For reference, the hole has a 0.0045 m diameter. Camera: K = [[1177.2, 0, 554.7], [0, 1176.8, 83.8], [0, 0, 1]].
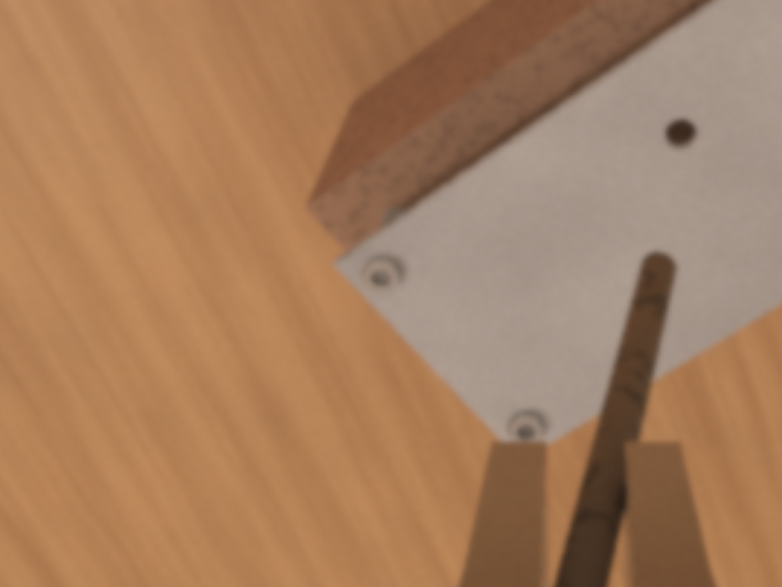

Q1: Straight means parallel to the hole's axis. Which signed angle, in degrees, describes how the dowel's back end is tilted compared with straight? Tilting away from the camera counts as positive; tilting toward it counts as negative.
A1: -2°

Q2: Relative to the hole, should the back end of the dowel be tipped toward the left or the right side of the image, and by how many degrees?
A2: Toward the right side, 11 degrees

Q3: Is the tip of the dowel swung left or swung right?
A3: It's swung right.

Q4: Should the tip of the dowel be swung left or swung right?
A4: It should be swung left.

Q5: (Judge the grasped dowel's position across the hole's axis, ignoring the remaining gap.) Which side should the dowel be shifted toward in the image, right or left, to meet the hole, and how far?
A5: Right, 5.4 mm
